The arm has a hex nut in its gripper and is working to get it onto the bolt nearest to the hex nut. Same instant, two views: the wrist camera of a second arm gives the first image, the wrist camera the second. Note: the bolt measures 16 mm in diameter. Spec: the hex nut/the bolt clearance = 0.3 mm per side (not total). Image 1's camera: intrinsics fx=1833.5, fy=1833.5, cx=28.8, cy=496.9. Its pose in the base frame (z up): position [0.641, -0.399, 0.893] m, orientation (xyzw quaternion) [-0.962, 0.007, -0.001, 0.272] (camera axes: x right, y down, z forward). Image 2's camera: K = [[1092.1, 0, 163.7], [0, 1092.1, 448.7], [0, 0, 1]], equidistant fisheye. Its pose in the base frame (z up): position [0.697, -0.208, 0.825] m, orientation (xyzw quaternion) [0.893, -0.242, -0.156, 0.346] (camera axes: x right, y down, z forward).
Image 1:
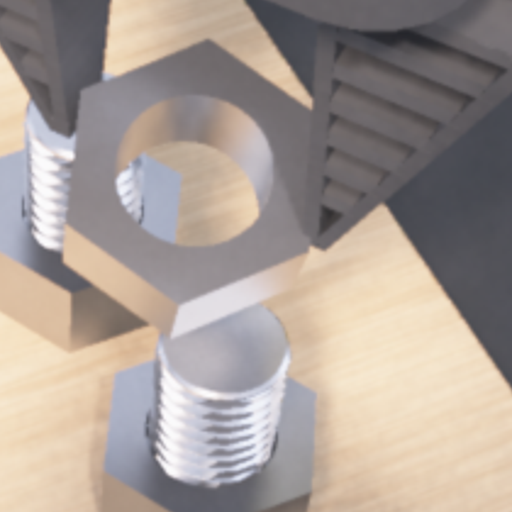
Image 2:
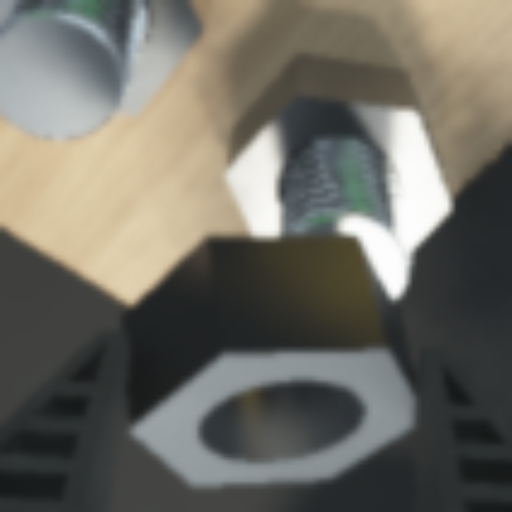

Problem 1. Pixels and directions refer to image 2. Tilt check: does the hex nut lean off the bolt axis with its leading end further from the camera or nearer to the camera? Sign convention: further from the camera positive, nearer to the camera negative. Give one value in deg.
-19

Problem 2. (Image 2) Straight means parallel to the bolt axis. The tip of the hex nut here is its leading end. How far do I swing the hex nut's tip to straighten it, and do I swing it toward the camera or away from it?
19°, away from the camera

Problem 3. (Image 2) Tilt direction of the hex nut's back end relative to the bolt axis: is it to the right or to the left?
right

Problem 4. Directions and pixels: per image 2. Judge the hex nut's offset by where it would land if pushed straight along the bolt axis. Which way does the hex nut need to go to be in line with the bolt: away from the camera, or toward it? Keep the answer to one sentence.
It needs to go away from the camera.

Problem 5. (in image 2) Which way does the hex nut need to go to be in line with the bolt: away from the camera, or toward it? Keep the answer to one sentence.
It needs to go away from the camera.

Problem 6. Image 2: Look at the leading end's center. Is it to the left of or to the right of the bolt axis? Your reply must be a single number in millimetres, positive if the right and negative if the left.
-8.5

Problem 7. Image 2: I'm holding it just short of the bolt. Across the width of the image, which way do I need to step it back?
To the right.
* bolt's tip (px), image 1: [224, 342]
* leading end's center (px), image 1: [184, 212]
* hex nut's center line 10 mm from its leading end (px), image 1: [191, 181]
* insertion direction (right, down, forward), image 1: [0.00, 0.52, 0.85]
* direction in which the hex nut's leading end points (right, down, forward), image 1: [0.00, 0.17, 0.99]
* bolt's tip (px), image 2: [341, 272]
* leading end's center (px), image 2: [263, 309]
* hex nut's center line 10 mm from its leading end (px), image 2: [277, 392]
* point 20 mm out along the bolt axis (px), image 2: [344, 384]
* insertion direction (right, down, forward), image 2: [0.11, -0.69, 0.71]
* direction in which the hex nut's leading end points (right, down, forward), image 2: [-0.09, -0.88, 0.46]
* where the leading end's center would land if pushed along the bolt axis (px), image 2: [267, 237]
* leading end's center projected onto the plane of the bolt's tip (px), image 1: [175, 287]

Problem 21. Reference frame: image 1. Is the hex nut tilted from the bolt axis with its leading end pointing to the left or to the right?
left

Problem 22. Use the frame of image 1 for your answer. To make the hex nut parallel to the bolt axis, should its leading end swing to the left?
no

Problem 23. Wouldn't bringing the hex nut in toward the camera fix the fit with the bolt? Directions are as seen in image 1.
Yes
